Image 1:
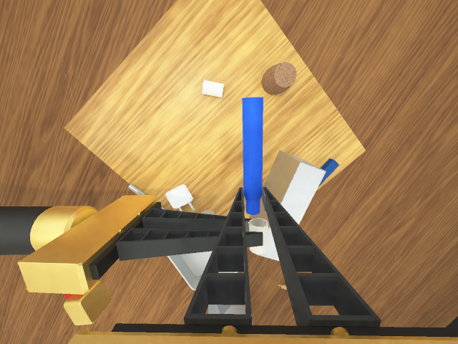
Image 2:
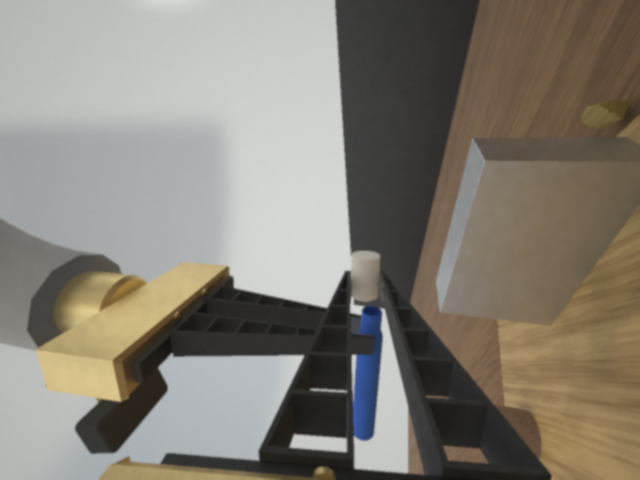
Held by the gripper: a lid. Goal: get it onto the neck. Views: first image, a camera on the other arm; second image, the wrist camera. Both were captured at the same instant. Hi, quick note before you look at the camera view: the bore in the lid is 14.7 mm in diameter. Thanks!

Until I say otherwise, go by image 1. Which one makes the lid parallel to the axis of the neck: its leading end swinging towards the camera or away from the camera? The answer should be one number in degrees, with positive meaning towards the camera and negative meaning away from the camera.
2
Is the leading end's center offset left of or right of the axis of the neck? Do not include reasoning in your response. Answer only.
Right
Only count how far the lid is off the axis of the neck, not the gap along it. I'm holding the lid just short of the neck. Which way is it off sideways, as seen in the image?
Right.
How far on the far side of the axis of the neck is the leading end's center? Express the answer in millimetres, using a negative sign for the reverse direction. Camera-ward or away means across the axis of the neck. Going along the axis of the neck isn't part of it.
-5.1
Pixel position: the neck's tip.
x=252, y=211
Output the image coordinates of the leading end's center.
x=258, y=222
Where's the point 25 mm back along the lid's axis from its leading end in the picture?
x=258, y=245
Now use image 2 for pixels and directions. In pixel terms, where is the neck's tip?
x=372, y=310
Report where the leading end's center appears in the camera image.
x=364, y=295
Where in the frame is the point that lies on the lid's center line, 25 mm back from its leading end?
x=365, y=259
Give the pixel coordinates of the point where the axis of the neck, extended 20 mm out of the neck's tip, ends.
x=374, y=283
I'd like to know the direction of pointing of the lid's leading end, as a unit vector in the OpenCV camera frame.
[0.02, 0.96, 0.27]
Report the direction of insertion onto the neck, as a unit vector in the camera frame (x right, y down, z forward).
[-0.01, 0.96, 0.29]
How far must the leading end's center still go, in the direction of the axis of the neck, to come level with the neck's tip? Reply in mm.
8.6 mm
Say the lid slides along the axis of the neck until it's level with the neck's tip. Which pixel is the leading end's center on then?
x=363, y=306
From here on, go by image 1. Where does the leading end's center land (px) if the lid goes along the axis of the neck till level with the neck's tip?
x=258, y=214
